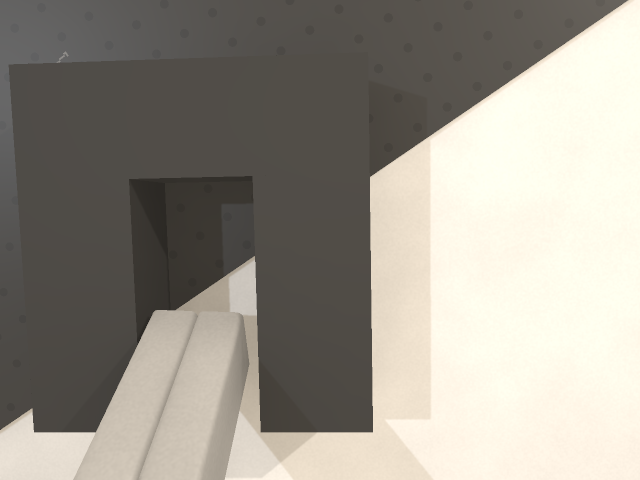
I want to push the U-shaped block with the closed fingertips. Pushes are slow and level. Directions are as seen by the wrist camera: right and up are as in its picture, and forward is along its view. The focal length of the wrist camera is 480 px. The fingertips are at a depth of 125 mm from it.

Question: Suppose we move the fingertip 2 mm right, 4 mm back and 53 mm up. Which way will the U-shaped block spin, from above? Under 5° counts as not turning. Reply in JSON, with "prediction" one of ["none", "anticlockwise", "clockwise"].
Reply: {"prediction": "none"}
